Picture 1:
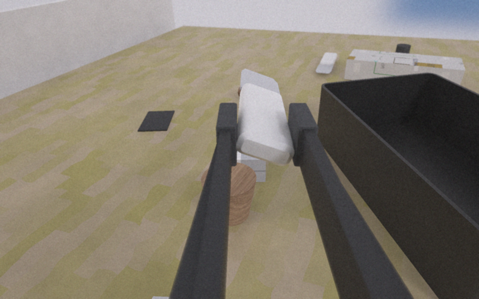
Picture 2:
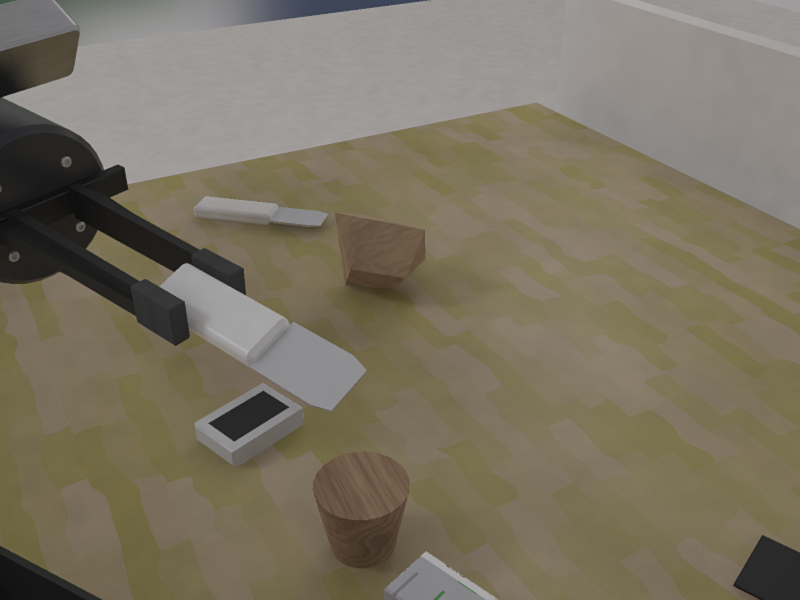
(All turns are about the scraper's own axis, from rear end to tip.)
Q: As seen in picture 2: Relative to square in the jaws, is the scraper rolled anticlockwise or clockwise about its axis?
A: Anticlockwise

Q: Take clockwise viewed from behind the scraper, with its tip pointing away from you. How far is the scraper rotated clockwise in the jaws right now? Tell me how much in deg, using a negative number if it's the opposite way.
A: 20

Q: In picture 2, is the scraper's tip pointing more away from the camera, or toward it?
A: Toward

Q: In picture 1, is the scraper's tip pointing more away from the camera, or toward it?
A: Away
